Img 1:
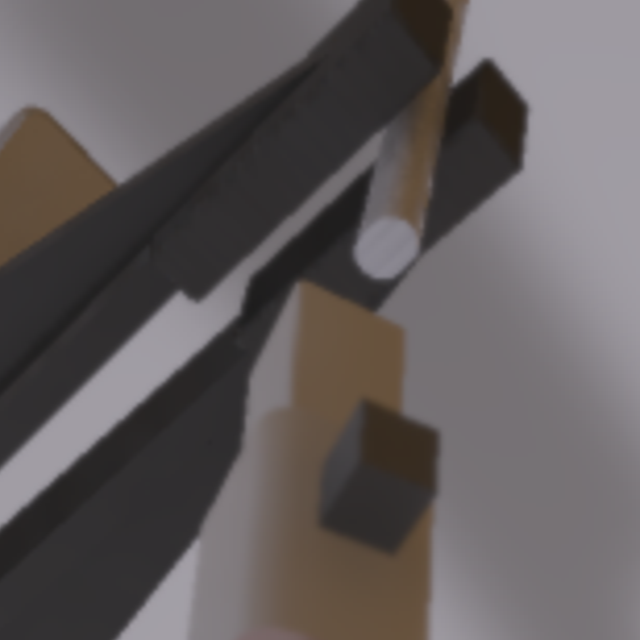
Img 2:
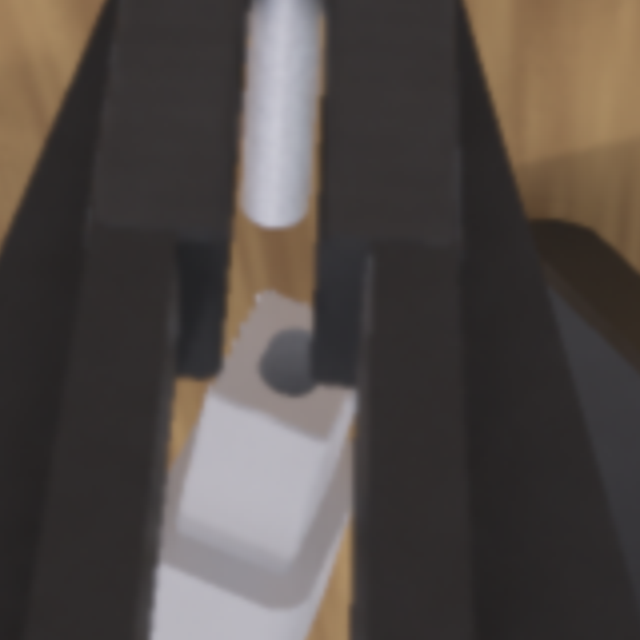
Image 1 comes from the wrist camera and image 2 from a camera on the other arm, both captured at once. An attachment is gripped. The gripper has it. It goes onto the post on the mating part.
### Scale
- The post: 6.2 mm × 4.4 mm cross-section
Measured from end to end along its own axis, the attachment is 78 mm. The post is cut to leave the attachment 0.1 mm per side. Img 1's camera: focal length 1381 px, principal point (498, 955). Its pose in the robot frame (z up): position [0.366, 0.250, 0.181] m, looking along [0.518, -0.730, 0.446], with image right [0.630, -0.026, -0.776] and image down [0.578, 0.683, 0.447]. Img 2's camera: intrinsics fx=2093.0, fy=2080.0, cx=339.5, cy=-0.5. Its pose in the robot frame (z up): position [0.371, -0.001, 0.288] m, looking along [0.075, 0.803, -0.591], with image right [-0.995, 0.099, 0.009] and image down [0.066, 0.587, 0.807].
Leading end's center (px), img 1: (327, 353)
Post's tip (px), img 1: (386, 248)
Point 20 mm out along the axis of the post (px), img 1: (354, 392)
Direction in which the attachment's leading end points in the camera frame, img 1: [0.00, -0.89, 0.45]
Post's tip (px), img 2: (276, 193)
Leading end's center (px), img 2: (294, 361)
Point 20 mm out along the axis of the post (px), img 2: (264, 377)
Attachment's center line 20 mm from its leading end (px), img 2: (249, 518)
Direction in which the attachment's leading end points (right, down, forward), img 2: [0.19, -0.73, -0.66]
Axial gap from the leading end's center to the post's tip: 15.5 mm
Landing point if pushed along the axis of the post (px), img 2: (305, 216)
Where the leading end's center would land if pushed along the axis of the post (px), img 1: (354, 244)
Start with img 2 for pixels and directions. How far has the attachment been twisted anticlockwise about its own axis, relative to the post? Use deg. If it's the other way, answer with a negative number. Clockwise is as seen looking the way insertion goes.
16
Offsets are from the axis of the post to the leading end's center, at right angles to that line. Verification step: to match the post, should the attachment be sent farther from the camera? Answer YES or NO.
YES
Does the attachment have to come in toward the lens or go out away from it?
out
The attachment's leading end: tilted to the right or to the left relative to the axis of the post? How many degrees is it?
7° right
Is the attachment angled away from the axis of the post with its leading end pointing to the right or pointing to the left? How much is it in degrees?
7° right
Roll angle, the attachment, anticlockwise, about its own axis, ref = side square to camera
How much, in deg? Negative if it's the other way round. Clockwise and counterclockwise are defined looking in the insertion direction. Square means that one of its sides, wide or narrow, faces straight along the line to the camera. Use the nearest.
8
